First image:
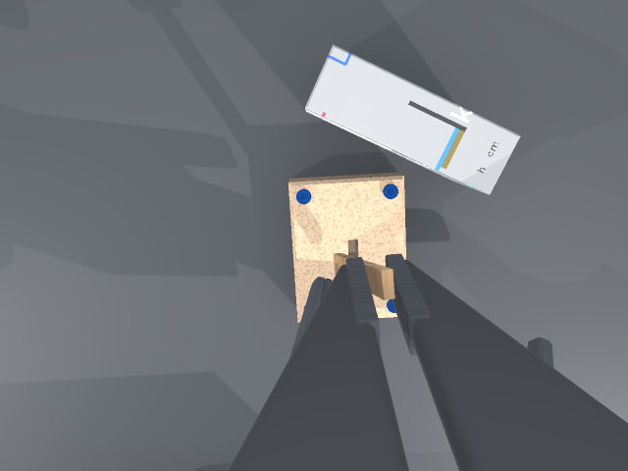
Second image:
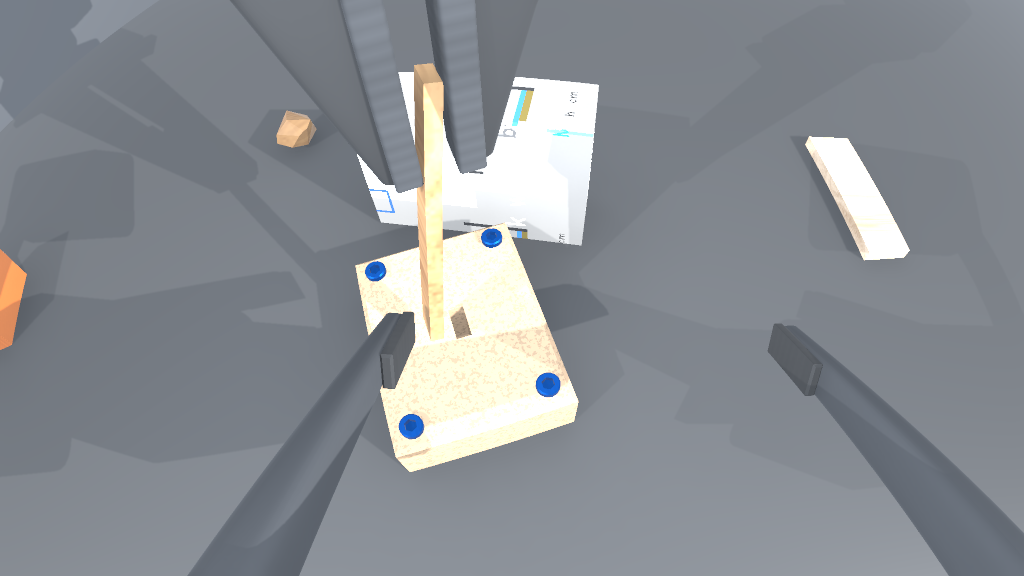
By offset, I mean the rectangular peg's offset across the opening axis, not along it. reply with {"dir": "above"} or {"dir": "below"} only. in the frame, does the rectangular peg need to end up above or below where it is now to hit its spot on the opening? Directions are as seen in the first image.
{"dir": "above"}
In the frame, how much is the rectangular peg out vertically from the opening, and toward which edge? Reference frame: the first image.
3.4 mm, toward the bottom edge
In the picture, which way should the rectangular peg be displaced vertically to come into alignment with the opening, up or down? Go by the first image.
Up
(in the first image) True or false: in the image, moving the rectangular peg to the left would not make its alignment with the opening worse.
False
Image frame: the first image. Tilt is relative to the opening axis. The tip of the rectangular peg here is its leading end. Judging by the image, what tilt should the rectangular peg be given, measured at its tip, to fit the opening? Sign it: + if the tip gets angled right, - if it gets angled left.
9°
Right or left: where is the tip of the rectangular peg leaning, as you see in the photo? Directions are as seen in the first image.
left
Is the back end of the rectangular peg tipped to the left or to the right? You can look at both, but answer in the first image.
right
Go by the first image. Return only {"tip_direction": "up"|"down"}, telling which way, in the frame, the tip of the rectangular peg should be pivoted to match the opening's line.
{"tip_direction": "up"}
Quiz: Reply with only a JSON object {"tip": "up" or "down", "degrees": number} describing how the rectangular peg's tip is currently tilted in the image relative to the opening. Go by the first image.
{"tip": "down", "degrees": 9}
